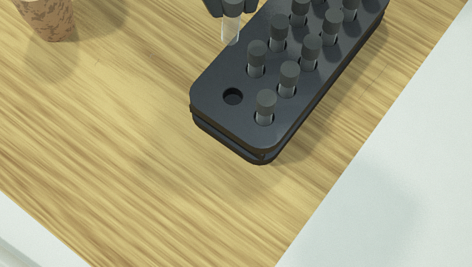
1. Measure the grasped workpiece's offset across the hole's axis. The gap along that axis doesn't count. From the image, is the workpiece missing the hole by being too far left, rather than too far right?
Yes
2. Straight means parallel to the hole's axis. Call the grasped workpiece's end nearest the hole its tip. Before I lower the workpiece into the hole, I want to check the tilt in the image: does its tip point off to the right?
No
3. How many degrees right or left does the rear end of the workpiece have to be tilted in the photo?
2.2° left.
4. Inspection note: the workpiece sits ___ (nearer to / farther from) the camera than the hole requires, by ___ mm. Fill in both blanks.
Farther from, 10.6 mm
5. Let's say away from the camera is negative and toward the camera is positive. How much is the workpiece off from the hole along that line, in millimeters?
-10.6 mm
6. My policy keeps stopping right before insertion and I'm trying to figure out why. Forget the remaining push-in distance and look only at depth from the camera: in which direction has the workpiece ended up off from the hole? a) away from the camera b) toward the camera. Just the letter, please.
a
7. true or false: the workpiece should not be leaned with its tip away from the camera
true
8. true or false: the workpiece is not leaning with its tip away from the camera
false
